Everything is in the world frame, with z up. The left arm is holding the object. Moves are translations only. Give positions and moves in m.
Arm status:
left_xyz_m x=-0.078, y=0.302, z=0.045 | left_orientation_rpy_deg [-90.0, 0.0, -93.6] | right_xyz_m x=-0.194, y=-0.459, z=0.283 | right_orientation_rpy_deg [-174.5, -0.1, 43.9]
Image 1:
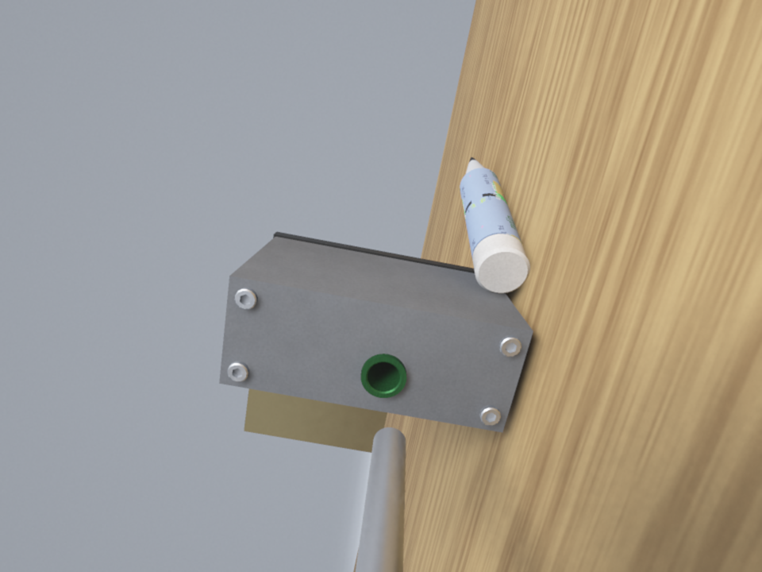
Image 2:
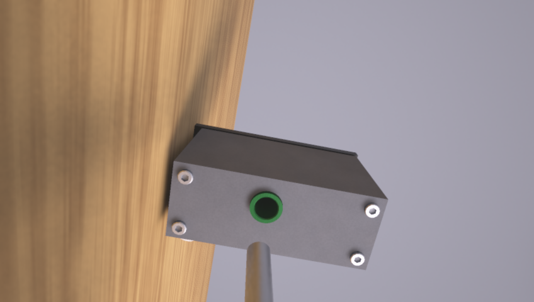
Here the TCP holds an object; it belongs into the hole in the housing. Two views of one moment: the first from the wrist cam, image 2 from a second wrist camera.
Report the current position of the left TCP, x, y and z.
x=-0.078, y=0.302, z=0.045
